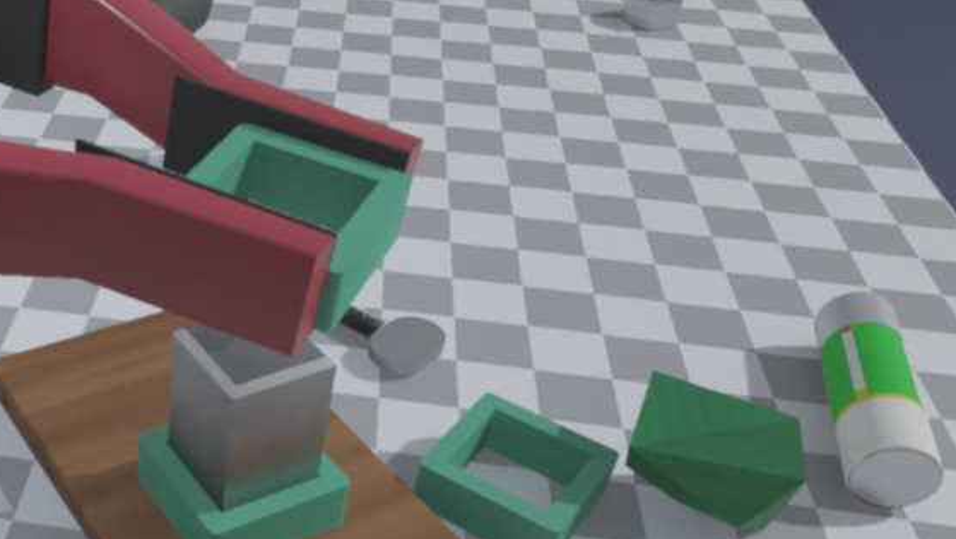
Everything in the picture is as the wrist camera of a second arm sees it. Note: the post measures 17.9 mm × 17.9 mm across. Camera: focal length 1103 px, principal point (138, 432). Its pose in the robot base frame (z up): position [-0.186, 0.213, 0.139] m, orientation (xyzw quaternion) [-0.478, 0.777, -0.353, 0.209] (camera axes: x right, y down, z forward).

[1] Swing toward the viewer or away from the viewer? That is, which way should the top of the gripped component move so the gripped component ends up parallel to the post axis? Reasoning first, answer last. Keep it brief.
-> If it were straight, the gripped component would be seen about 58° from end-on
It's seen about 55° from end-on
Its top leans 58 - 55 = 3° toward the viewer, so its lower end points away from the viewer
So: Away
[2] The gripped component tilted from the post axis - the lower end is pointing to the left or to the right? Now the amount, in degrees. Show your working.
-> Lower end at (278, 252)
10 mm back along its center line: (288, 188)
If it were straight, that would be at (285, 186)
The difference has a component of 2.8 px to the right
At about 7.72 px/mm, that's 2.8 / 7.72 = 0.4 mm
Its top leans asin(0.4 / 10) = 2° that way, so its lower end points to the left
So: Left, 2°
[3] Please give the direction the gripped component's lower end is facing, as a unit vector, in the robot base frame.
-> [0.07, 0.00, -1.00]
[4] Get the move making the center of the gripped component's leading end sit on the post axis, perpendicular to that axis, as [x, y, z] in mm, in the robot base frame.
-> [3.6, -0.1, 0.0]
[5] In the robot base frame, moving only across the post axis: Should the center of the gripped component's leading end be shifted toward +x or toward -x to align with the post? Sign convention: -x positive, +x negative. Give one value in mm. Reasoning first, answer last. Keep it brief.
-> Move to the right ≈ -2.1 mm, along [-0.58, -0.81, 0.00]
Move away from the viewer ≈ 3.0 mm, along [0.81, -0.58, 0.00]
x: -2.1 × -0.58 + 3.0 × 0.81 = 3.6 mm
So: -3.6
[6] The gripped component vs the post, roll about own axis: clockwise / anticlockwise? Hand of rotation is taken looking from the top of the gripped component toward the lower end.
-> Anticlockwise
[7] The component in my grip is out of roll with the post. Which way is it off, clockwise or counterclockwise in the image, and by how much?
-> Counterclockwise, by 33°.
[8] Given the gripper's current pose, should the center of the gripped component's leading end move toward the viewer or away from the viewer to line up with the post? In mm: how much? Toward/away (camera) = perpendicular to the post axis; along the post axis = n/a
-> Away, 3.0 mm
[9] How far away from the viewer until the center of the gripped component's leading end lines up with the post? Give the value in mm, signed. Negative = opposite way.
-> 3.0
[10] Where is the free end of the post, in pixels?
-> (254, 342)
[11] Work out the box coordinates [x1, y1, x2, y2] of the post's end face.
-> [183, 302, 326, 385]
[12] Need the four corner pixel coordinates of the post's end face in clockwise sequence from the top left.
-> (183, 328), (270, 302), (326, 356), (236, 385)
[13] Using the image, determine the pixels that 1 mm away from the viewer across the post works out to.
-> 4.0
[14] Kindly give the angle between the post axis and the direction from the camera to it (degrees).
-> 53°
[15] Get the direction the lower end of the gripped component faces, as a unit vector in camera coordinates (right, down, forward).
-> [-0.04, 0.71, 0.71]
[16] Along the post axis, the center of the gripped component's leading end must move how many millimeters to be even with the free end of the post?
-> 17.8 mm
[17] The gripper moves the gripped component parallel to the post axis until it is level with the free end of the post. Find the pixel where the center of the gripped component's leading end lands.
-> (266, 355)
